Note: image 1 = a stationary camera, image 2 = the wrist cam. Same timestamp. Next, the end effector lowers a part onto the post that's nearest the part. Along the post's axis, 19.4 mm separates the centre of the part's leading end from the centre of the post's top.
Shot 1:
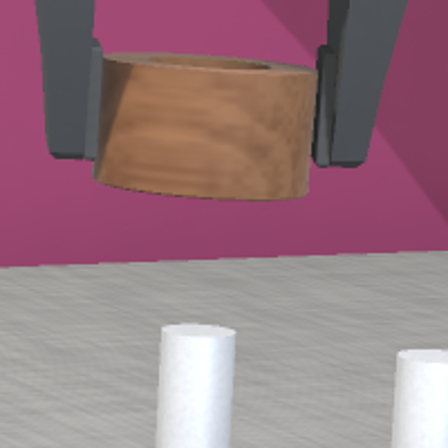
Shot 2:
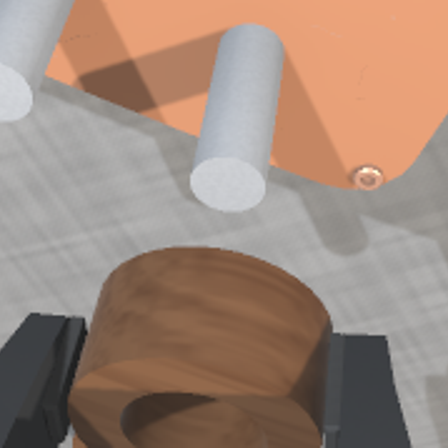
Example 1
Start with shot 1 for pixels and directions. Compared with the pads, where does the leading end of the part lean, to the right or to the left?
left
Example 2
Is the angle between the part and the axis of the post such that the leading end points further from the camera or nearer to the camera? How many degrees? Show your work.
If it were straight, the part would be seen about 82° from end-on
It's seen about 84° from end-on
Its back end leans 84 - 82 = 2° further from the camera, so its leading end points nearer to the camera
=> nearer, 2 deg
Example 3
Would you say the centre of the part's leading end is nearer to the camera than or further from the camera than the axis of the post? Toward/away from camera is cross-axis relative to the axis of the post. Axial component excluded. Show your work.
Shot 1: leading end at x=199, y=186, post at x=198, y=330
Shot 2: leading end at x=215, y=323, post at x=227, y=185
Let g be the gap along the axis, d the offset away from shot 1's camera, and s the offset to the right in shot 1
s ≈ -1.0 mm
In shot 1 it looks 20.2 mm out along the axis: 0.98 g + 0.17 d = 20.2
In shot 2 it looks 17.9 mm out along the axis: 0.7 g + 0.71 d + 0.05 s = 17.9
Solving: g = 19.6 mm, d = 6.0 mm
=> further
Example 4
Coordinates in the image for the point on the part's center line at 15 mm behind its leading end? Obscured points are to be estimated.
x=208, y=79
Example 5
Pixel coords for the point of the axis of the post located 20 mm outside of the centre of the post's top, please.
x=206, y=188
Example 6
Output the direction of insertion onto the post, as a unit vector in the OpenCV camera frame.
[-0.03, 0.98, 0.19]
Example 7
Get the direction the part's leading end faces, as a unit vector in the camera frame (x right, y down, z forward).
[-0.06, 0.98, 0.17]
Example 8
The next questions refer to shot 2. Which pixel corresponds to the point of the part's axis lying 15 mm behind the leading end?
x=196, y=418
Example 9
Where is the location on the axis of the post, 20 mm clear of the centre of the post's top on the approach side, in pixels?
x=208, y=294
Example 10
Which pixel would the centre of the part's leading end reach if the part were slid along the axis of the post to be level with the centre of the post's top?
x=232, y=217
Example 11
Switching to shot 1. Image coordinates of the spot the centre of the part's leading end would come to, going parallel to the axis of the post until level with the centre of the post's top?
x=191, y=322
